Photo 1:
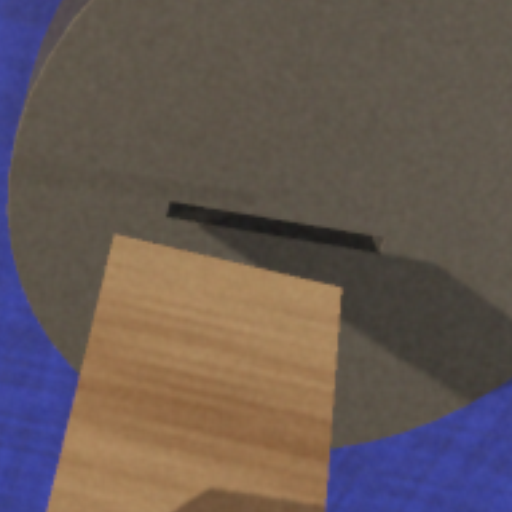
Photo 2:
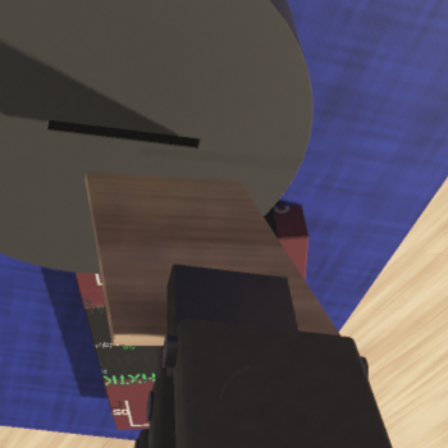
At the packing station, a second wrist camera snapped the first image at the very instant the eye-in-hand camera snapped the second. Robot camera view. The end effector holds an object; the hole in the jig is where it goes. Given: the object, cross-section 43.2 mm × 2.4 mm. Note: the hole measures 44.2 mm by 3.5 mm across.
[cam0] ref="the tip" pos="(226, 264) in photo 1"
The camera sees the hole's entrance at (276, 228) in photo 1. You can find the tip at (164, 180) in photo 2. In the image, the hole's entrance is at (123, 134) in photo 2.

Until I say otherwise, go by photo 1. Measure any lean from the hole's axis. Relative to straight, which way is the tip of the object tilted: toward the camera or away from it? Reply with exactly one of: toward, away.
toward
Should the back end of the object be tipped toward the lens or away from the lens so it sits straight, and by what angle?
Toward the lens, 15°
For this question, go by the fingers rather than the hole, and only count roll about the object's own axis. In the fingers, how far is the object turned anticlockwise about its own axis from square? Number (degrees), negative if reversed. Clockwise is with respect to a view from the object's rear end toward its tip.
-1
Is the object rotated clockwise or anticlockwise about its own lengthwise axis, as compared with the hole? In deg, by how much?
0 degrees
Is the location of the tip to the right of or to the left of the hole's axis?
left
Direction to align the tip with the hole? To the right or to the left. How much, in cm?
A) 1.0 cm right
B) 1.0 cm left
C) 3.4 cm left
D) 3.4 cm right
A
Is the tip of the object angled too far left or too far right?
Too far right
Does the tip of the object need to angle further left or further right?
Further left
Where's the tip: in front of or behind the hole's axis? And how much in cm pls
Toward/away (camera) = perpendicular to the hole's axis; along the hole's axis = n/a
0.5 cm in front
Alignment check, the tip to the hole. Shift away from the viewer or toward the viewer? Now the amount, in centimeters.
0.5 cm away
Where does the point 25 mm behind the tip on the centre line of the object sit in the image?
(209, 375)
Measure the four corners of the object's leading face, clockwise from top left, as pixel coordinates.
(114, 233), (341, 287), (337, 294), (112, 241)
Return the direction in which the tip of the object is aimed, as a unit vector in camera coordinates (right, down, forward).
[0.19, -0.85, 0.49]
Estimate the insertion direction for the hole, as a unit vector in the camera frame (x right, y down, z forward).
[0.04, -0.67, 0.74]
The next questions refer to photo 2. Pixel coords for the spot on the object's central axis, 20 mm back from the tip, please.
(177, 213)
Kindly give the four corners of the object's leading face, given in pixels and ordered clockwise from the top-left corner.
(85, 171), (239, 180), (238, 188), (85, 180)
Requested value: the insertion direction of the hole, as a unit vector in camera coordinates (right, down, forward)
[-0.01, -0.67, 0.74]
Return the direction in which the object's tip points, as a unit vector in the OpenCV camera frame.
[-0.16, -0.41, 0.90]
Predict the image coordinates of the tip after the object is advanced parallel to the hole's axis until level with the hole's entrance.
(163, 140)
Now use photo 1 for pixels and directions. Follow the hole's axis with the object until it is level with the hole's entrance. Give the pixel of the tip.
(220, 217)
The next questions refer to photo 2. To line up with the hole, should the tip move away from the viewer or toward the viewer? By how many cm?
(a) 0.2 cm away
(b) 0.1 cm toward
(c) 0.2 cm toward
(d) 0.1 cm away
c
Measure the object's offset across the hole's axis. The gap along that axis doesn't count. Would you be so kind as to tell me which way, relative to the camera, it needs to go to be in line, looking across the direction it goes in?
Toward the camera
